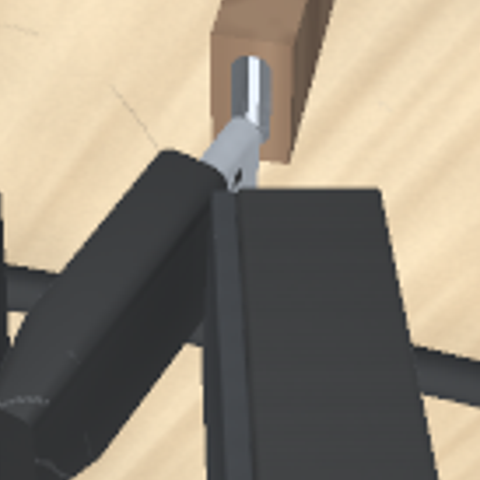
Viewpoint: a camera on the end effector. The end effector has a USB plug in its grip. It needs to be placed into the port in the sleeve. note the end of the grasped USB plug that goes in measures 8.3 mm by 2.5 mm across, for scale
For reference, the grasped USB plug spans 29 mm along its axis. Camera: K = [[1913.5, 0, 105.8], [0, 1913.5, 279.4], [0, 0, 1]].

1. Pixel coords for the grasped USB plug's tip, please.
(244, 157)

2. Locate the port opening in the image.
(250, 101)

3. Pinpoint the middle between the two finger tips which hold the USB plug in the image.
(106, 278)

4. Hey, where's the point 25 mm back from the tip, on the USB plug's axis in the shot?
(48, 408)

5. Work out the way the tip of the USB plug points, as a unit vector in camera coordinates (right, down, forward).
[0.53, -0.66, 0.53]

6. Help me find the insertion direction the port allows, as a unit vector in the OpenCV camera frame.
[0.25, -0.74, 0.62]

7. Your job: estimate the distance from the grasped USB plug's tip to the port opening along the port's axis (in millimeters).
3 mm

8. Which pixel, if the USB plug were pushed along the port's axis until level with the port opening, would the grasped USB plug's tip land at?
(254, 123)

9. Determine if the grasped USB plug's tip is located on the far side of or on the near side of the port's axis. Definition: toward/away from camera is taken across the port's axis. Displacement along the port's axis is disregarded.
Far side

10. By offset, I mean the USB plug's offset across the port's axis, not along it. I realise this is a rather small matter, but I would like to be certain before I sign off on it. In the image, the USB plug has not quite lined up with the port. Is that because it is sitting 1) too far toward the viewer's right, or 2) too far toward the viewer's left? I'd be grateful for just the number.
1

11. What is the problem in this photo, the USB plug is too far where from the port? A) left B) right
B

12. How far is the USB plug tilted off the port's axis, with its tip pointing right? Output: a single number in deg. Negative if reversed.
17

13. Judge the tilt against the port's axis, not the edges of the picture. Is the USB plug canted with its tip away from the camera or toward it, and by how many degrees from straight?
Tip toward the camera, 4°

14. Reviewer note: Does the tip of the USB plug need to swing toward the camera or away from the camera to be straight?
The tip needs to swing 4° away from the camera.

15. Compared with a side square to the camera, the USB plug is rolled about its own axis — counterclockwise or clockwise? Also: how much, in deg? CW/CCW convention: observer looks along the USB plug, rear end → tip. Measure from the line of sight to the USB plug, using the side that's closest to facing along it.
Counterclockwise, 22°

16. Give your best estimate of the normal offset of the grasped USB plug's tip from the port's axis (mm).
2 mm
